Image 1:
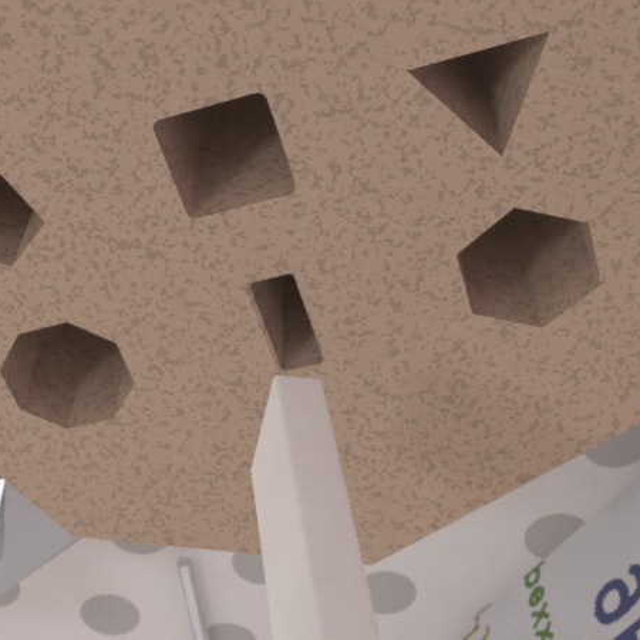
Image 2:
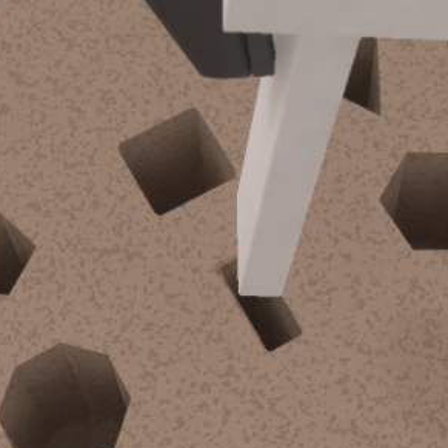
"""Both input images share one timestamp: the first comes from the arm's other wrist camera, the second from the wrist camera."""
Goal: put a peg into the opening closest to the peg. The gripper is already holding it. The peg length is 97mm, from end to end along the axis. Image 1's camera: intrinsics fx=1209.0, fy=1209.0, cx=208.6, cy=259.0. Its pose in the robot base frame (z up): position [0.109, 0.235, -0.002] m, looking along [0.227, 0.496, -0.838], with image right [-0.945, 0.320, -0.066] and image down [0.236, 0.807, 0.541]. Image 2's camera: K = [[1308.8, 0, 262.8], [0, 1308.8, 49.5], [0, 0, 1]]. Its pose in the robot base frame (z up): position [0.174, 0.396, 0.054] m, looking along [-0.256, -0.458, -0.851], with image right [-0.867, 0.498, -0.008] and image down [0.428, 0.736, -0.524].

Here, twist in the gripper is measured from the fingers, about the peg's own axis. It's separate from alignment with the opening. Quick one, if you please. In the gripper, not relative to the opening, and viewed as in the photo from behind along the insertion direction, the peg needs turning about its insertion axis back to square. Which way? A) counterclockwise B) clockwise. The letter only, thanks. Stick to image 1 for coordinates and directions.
B

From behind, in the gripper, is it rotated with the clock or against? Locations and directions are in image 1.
against

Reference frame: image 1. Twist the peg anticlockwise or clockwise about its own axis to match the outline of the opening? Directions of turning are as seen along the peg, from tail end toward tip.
anticlockwise

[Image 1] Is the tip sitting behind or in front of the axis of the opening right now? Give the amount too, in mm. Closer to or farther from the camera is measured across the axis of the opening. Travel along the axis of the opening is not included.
0 mm
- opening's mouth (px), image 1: (287, 325)
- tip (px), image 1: (285, 427)
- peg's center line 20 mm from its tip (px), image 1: (306, 542)
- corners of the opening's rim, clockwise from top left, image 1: (248, 285), (292, 274), (325, 364), (282, 374)
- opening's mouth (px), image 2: (260, 298)
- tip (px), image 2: (259, 243)
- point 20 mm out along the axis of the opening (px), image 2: (259, 248)
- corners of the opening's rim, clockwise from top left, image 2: (217, 266), (252, 247), (304, 332), (268, 352)
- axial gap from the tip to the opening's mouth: 22 mm
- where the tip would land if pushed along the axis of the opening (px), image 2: (260, 299)
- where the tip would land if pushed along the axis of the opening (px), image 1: (287, 326)
